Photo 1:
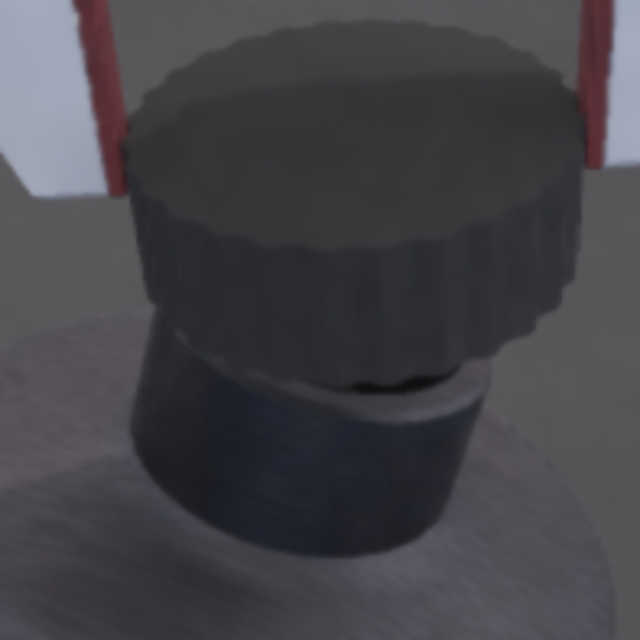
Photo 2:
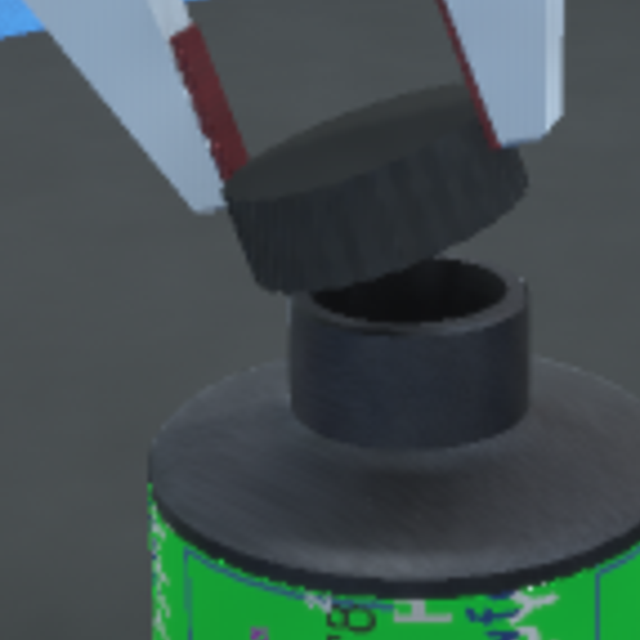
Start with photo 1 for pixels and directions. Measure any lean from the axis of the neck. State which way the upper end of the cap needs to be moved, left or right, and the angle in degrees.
Right, 16 degrees

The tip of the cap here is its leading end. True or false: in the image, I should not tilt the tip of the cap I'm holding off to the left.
False

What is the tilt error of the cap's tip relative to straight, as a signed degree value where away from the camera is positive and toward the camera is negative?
+10°

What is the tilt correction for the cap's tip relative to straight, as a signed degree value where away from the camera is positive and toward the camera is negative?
-10°

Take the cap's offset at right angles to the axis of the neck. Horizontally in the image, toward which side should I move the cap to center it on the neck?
The left.

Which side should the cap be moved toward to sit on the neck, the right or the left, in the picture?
left

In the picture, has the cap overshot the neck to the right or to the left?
It has overshot to the right.

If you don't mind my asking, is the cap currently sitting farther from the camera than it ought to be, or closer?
closer

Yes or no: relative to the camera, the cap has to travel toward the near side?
No
